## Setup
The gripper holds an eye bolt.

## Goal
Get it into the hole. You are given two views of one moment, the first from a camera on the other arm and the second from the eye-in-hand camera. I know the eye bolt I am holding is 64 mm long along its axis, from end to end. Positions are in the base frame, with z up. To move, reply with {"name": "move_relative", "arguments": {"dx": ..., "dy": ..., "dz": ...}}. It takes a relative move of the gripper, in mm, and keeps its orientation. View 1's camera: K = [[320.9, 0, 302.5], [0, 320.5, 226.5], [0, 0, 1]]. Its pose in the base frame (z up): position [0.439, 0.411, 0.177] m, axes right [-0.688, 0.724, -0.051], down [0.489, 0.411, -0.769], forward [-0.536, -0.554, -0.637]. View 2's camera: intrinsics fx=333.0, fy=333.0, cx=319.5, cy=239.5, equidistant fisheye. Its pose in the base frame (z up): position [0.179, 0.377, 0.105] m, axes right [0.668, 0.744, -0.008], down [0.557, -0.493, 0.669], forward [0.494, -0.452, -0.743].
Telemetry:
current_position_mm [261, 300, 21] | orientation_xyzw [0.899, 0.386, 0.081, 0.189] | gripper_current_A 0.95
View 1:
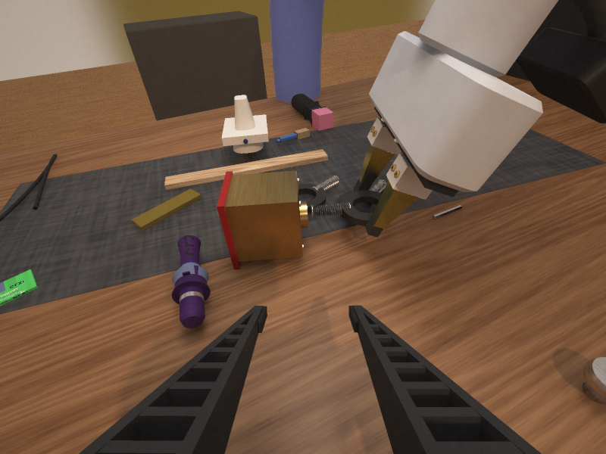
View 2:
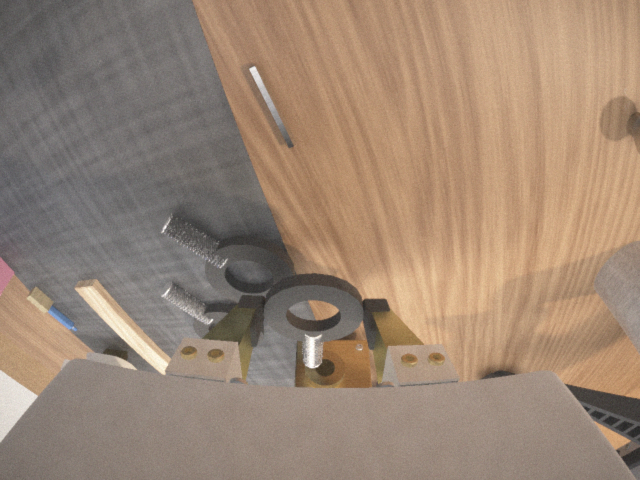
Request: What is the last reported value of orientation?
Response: [0.899, 0.386, 0.081, 0.189]
